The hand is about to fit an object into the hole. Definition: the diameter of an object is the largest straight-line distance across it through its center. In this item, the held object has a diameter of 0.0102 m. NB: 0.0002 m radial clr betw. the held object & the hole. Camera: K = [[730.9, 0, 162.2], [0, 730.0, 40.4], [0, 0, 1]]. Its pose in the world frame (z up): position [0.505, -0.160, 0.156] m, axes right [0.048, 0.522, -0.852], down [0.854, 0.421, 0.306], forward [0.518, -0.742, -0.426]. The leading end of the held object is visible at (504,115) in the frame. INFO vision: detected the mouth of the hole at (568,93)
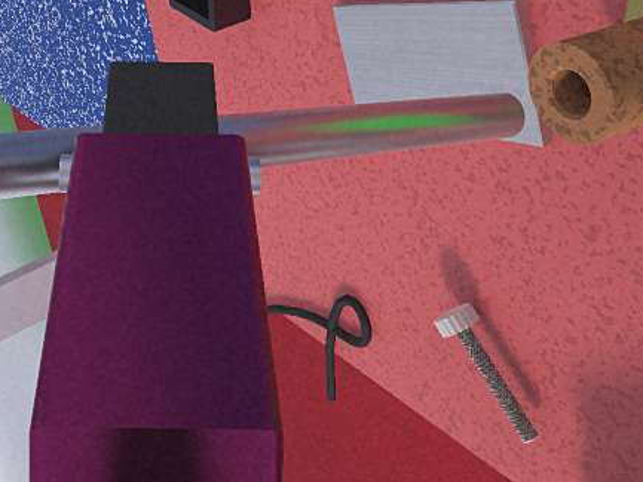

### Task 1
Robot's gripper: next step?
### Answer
Swing the object's tail end 8° toward the bottom of the picture and 14° away from the viewer, pivoting on its tip. Move the object 3.9 mm toward the viewer. Then guide it straight in.
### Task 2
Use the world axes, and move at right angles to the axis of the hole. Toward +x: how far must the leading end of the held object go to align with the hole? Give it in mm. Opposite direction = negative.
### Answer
-3.1
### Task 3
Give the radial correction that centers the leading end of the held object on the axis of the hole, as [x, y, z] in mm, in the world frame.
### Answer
[-3.1, 2.3, 0.6]
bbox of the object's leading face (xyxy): [485, 92, 524, 137]
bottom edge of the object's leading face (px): (511,137)
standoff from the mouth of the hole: 14.4 mm
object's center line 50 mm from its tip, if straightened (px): (303,176)
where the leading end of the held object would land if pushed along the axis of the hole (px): (557,98)
